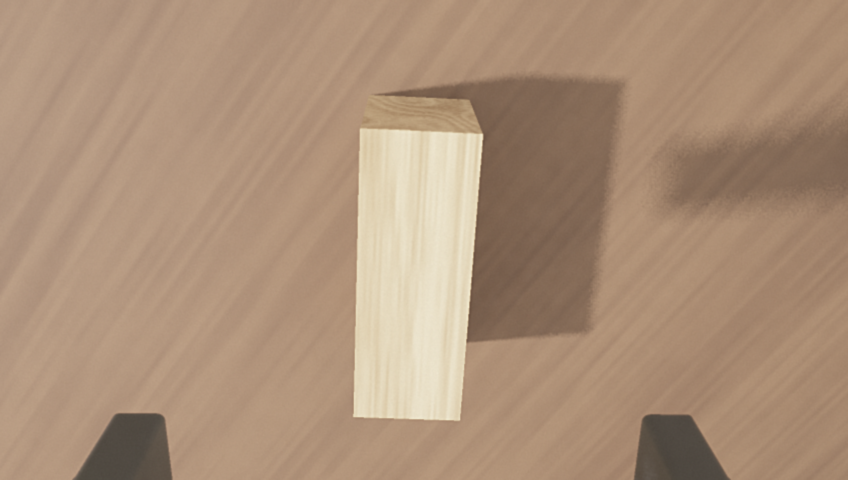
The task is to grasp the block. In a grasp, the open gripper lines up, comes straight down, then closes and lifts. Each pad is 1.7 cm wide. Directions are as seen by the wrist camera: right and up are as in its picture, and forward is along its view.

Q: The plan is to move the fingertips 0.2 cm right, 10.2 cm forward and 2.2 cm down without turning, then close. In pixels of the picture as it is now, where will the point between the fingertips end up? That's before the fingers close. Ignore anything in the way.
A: (420, 437)

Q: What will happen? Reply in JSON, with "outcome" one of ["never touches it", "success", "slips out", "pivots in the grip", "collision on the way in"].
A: {"outcome": "never touches it"}

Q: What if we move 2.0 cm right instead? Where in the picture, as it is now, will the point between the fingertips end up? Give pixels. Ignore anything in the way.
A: (529, 464)

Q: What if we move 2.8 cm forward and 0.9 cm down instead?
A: (408, 469)

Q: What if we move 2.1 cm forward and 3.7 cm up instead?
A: (407, 233)

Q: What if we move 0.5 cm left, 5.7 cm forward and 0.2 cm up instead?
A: (389, 386)
